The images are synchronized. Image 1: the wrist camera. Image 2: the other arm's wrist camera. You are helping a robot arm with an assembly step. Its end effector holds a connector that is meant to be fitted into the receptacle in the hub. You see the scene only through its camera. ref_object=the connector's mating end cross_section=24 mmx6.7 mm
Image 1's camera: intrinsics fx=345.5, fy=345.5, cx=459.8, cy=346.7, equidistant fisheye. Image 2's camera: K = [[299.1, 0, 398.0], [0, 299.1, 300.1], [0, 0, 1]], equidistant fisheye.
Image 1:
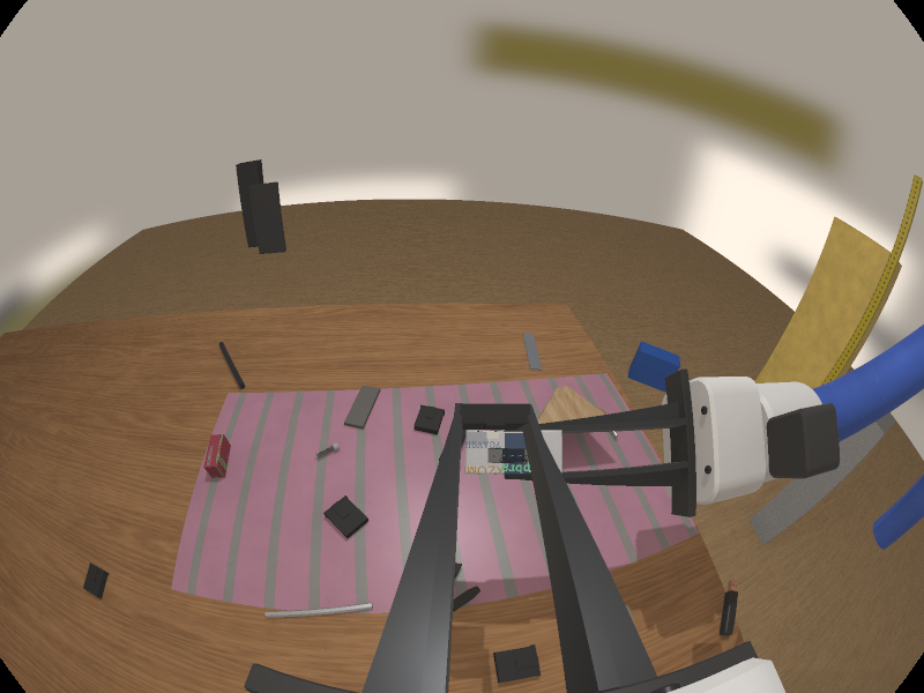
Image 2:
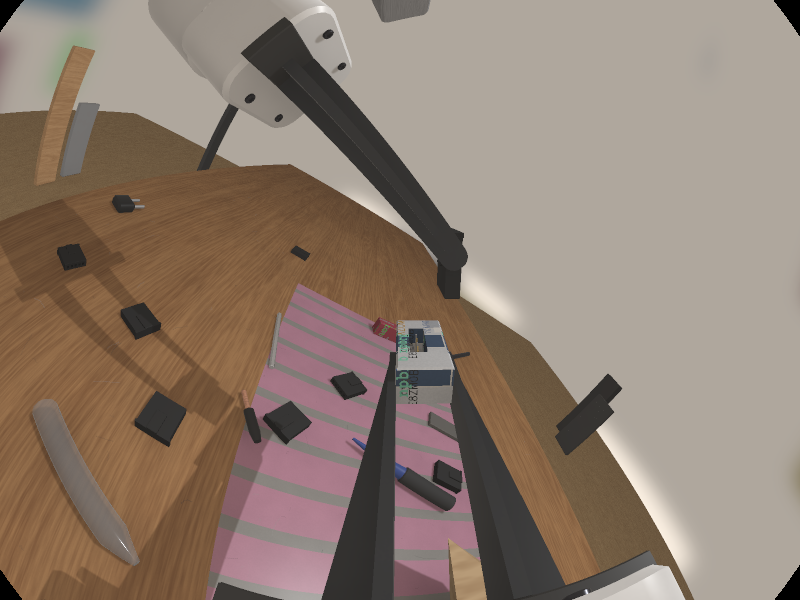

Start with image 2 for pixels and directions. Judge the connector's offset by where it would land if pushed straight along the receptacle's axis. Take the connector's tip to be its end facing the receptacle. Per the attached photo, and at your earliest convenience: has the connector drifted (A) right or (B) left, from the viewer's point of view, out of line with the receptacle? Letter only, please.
A

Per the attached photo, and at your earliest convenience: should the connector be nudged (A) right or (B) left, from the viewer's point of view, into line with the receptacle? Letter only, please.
B

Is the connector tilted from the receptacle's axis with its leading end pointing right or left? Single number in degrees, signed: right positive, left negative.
0

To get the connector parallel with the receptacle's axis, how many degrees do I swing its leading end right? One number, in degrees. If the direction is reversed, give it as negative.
0

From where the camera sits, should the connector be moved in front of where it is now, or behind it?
in front

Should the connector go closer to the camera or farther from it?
Closer
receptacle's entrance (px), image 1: (512, 455)
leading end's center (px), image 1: (489, 422)
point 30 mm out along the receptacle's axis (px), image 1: (522, 454)
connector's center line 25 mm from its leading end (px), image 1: (494, 414)
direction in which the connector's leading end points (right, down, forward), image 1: [0.00, 0.32, 0.95]
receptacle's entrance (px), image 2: (417, 339)
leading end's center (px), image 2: (447, 291)
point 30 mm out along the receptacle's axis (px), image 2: (418, 272)
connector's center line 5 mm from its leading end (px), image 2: (447, 281)
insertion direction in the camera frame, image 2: [0.00, 0.95, 0.30]
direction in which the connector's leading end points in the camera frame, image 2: [0.00, 0.95, 0.31]
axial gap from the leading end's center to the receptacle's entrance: 18 mm
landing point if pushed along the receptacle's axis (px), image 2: (445, 327)
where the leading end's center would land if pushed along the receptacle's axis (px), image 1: (486, 426)

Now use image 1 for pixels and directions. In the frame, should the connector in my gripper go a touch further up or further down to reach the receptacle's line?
down

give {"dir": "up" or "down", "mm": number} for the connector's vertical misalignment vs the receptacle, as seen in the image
{"dir": "up", "mm": 15}
